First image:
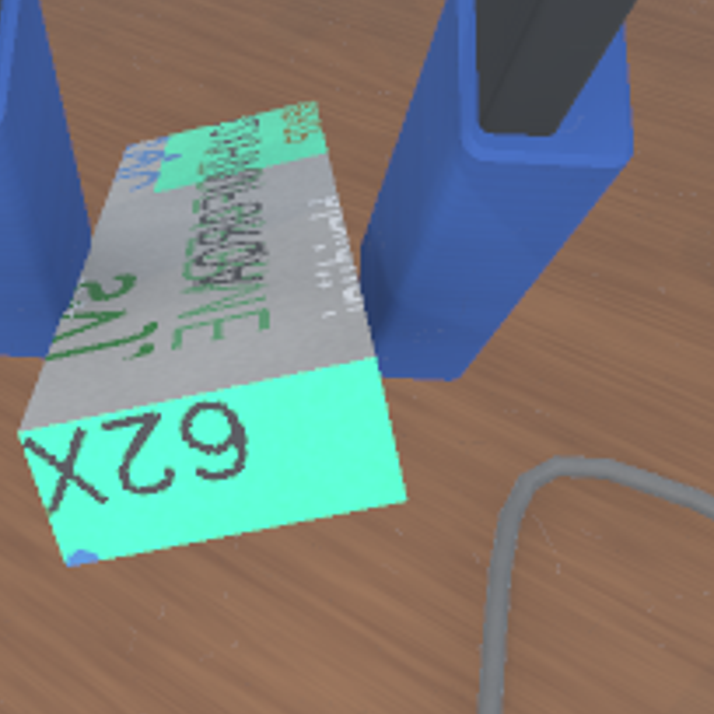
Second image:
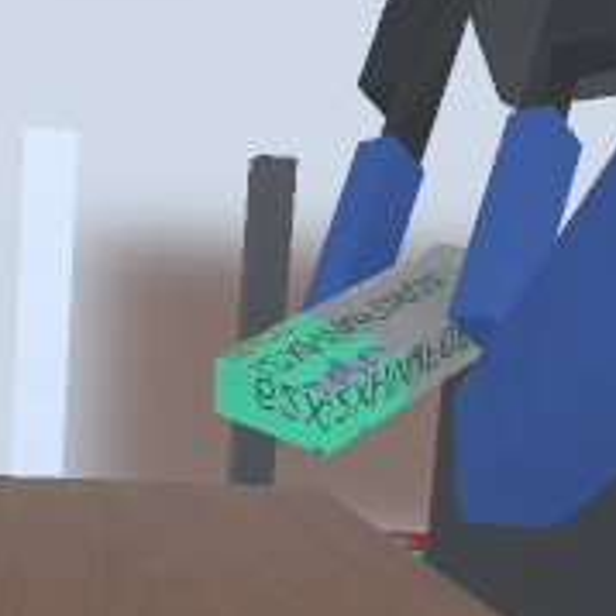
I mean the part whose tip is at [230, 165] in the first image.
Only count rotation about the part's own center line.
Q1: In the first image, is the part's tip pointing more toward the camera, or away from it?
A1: Away
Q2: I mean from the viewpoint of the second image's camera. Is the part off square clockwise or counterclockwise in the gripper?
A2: Clockwise
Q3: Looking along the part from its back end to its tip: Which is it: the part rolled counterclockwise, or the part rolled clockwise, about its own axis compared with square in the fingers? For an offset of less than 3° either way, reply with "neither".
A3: Counterclockwise
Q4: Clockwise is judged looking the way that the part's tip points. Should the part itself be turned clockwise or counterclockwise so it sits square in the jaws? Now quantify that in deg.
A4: Clockwise, 17°
